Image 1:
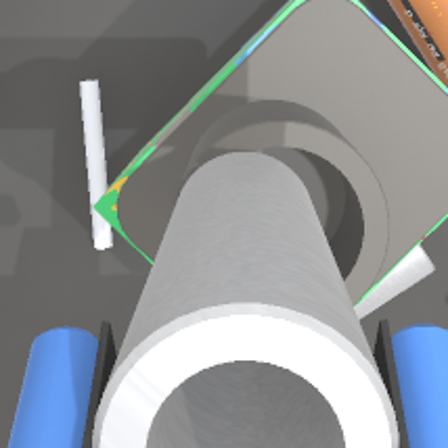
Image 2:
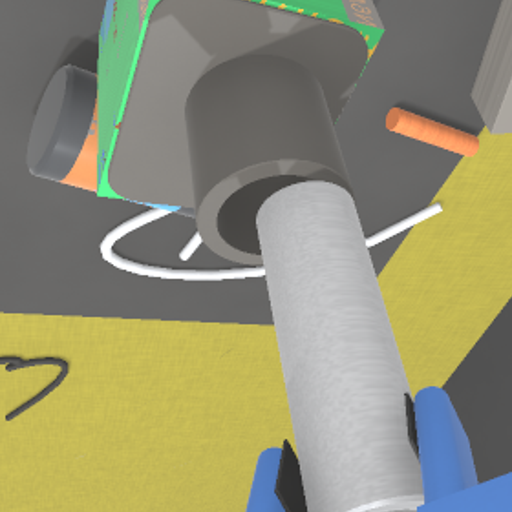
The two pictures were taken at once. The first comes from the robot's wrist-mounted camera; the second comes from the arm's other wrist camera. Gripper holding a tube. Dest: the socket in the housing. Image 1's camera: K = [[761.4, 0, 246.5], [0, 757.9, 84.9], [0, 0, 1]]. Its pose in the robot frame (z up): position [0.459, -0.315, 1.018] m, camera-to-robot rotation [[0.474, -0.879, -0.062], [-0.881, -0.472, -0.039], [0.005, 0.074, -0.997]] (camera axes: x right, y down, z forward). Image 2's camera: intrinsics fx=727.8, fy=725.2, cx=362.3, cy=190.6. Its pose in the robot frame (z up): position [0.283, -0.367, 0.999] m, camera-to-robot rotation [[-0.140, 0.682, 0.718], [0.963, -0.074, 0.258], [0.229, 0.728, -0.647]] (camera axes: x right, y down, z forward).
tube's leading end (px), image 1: (244, 219)
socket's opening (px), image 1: (280, 229)
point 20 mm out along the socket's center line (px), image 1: (286, 260)
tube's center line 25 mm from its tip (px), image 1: (244, 259)
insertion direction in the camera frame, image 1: [0.00, -0.07, 1.00]
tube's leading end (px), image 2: (306, 215)
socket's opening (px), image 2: (278, 217)
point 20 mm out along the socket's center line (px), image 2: (290, 278)
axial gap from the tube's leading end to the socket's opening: 1 mm
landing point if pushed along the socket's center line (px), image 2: (305, 211)
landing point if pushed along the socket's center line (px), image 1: (244, 218)
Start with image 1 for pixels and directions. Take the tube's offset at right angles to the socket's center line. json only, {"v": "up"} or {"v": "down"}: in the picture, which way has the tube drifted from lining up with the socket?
{"v": "up"}
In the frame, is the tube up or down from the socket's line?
It's up from the line in the frame.
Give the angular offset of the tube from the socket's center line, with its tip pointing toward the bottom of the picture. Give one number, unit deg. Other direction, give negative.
0
